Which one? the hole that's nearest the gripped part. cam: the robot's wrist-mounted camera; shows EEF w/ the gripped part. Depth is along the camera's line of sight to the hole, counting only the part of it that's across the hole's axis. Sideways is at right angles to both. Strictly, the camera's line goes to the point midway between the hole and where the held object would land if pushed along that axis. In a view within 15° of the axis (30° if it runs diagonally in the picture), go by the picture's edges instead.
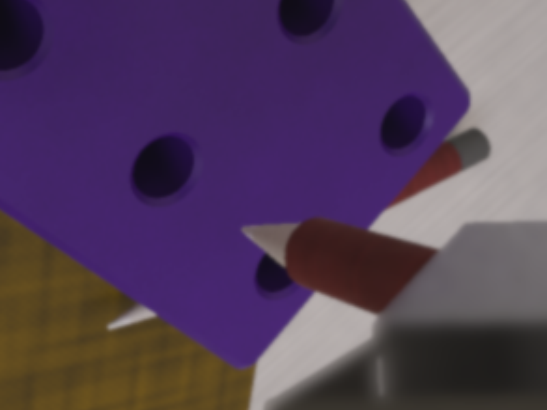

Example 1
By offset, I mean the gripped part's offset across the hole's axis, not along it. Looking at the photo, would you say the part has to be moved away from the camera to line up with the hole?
Yes
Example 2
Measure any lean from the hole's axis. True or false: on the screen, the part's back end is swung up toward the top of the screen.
True
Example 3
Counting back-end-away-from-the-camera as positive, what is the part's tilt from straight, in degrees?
-15.3 degrees
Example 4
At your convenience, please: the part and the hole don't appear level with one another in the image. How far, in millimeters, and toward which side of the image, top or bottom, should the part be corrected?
Toward the bottom, 0.8 mm
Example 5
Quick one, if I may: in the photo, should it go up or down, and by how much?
Down, 0.8 mm
